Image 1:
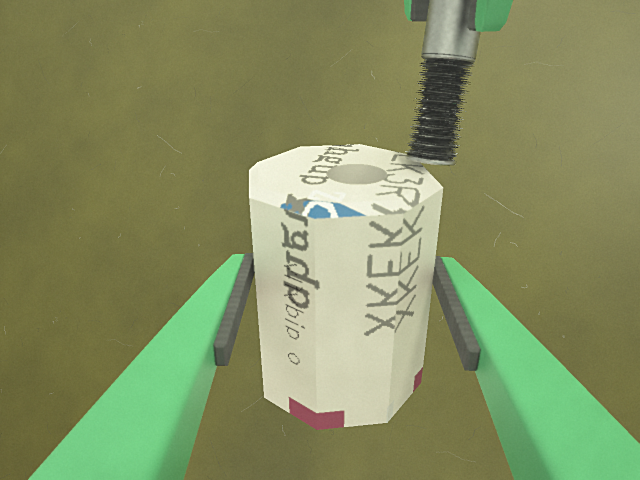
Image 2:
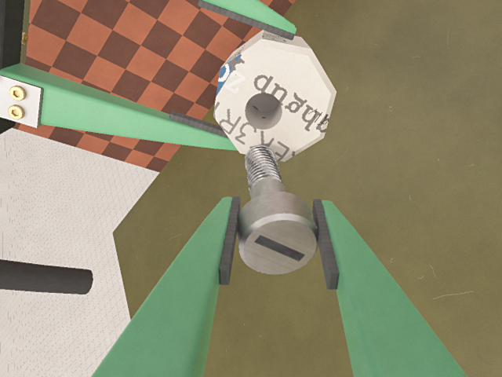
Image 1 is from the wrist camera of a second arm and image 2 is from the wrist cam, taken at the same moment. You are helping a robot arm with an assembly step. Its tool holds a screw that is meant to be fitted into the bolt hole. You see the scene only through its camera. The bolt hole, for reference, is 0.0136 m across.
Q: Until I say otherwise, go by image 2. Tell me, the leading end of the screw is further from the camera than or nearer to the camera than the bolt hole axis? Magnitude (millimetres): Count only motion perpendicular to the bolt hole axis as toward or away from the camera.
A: 17.6 mm further
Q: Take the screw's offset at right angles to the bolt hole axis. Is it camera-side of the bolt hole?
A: No.
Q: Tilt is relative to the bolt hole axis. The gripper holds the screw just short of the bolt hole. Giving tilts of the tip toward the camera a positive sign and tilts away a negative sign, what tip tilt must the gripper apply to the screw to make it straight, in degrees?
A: -9°
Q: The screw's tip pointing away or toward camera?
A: toward
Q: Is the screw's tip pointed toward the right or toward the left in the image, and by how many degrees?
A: Toward the left, 9°
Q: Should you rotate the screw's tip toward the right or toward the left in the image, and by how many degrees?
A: Toward the right, 9°
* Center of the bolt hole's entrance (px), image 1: (356, 173)
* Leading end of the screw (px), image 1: (430, 161)
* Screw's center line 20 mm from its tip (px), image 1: (445, 70)
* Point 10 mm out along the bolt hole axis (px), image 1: (358, 129)
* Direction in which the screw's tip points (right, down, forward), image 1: [-0.11, 0.95, 0.28]
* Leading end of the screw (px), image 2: (259, 158)
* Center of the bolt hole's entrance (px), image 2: (263, 111)
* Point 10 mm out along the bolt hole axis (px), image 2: (262, 118)
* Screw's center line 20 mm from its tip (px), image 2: (266, 188)
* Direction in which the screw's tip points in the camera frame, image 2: [-0.10, -0.57, 0.82]
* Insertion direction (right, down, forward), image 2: [0.05, -0.42, 0.90]
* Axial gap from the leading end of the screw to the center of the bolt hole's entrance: 1.3 mm
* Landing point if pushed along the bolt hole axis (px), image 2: (259, 157)
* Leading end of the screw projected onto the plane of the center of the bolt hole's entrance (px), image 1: (429, 167)
